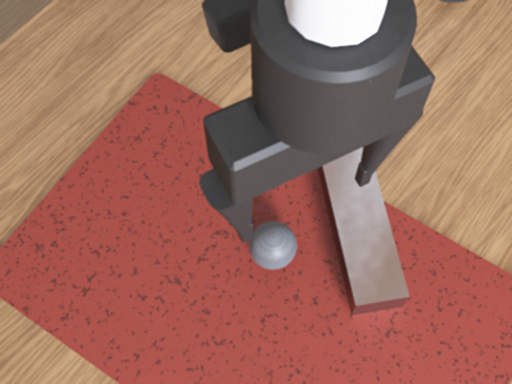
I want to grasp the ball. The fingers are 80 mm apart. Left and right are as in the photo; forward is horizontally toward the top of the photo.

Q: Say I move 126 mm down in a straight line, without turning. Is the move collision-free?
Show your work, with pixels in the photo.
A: Path of the gripper's tip: (304, 207) to (295, 268)
Height above the table: 147 mm to 21 mm
After 119 mm, a finger hits the solid steel bar at (348, 244).
Answer: No.
